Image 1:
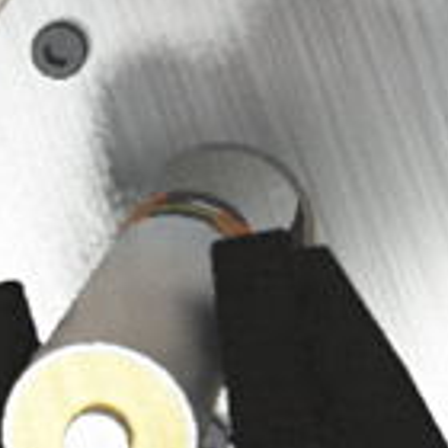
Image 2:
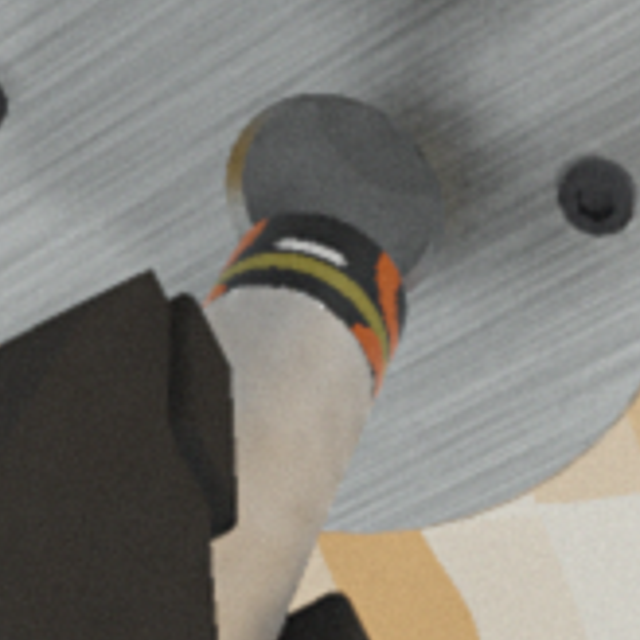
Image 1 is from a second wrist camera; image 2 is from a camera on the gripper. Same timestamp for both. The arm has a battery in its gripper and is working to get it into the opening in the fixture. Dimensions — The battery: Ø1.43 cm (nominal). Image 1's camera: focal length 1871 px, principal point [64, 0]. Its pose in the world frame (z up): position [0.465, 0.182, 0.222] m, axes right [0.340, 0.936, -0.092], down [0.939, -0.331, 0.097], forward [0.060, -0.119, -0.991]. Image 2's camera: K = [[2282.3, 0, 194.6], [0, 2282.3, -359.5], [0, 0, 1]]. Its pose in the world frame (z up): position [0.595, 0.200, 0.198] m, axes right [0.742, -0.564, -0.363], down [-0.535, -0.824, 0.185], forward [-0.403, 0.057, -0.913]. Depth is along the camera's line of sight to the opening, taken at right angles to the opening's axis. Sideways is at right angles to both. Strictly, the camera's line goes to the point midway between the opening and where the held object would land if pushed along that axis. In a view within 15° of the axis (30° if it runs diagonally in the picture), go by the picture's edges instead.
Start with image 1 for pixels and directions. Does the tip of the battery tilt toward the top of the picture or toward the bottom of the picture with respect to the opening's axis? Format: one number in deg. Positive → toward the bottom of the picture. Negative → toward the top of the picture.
-1.4

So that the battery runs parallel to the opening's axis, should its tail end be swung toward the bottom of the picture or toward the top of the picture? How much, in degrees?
up, 1.4 degrees

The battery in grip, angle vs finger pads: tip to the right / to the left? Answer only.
right

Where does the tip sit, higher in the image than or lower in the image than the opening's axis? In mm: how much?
lower, 1 mm

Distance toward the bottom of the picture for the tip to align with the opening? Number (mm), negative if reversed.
-1
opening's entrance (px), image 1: [224, 231]
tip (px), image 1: [188, 260]
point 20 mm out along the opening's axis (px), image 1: [222, 279]
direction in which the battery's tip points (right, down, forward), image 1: [0.19, -0.12, 0.97]
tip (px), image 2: [317, 292]
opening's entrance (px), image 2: [333, 202]
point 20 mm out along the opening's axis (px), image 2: [248, 315]
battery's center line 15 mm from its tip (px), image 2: [262, 405]
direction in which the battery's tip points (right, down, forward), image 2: [0.31, -0.28, 0.91]
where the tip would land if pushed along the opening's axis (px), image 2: [354, 240]
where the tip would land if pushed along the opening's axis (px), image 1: [190, 239]

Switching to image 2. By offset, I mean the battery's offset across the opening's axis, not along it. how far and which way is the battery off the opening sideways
3 mm right
